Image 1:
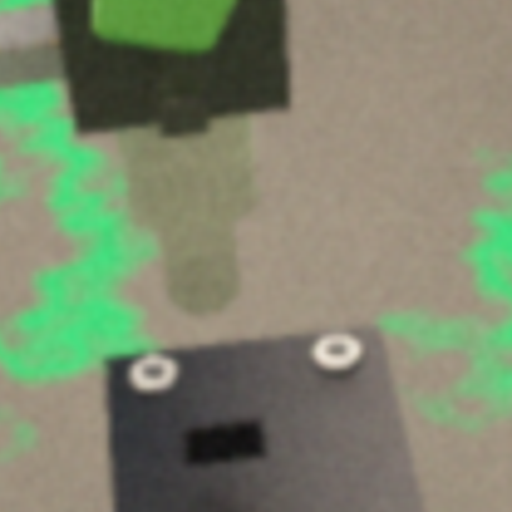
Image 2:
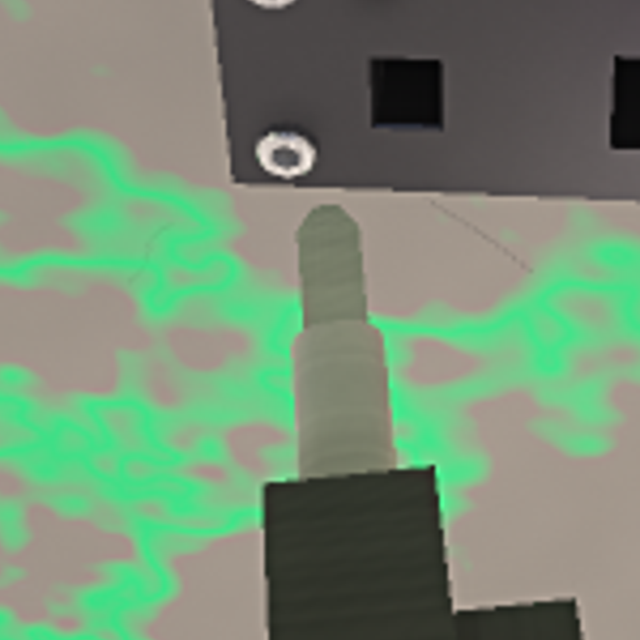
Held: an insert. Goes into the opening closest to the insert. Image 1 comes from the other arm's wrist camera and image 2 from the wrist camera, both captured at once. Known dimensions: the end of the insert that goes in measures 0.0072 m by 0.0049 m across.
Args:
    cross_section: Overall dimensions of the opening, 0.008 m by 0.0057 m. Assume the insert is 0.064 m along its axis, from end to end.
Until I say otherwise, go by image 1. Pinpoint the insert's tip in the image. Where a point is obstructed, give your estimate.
[205, 306]
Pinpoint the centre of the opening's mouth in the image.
[224, 441]
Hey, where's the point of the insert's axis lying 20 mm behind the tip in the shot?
[188, 166]
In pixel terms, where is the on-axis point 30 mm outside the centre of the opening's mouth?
[201, 209]
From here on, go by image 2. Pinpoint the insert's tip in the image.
[326, 217]
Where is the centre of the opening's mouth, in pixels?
[406, 94]
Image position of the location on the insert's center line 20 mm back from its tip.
[343, 421]
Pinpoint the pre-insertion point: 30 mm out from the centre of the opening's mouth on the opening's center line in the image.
[371, 374]
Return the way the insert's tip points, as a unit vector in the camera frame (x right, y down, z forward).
[-0.12, -0.62, 0.77]
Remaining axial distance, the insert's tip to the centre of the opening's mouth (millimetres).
14 mm
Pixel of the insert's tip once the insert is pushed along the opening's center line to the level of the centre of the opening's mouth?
[346, 95]
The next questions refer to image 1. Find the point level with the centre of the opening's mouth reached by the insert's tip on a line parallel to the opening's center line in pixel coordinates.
[216, 408]
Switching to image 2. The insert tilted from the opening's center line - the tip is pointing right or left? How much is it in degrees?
left, 10°
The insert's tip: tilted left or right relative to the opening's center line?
left
